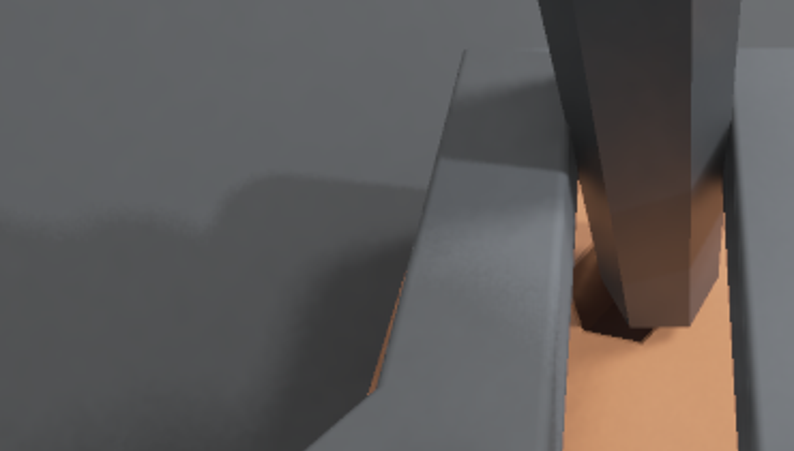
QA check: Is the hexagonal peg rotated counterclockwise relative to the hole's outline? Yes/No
Yes
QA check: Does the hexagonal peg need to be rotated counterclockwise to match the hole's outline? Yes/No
No
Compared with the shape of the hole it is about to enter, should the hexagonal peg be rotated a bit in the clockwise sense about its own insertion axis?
Yes
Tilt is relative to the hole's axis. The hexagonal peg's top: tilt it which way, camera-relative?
Toward the camera.
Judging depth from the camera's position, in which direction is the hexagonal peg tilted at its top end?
Away from the camera's position
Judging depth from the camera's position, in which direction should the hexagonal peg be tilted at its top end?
Toward the camera's position
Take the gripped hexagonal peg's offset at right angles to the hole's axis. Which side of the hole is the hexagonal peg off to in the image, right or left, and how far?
Right, 4.3 mm
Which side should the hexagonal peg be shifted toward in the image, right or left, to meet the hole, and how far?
Left, 4.3 mm
